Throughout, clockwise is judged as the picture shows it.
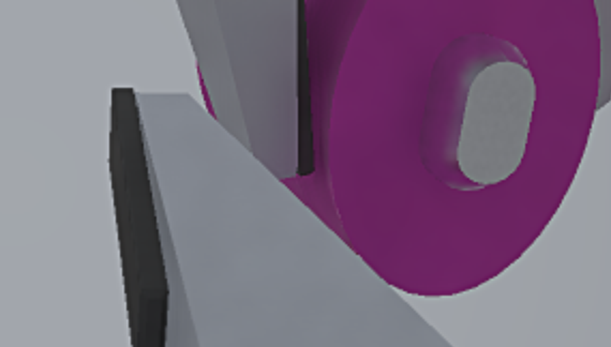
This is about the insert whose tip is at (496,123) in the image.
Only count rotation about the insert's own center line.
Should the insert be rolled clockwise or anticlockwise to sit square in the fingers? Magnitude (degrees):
13.2 degrees anticlockwise
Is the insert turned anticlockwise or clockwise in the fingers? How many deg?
13.2 degrees clockwise
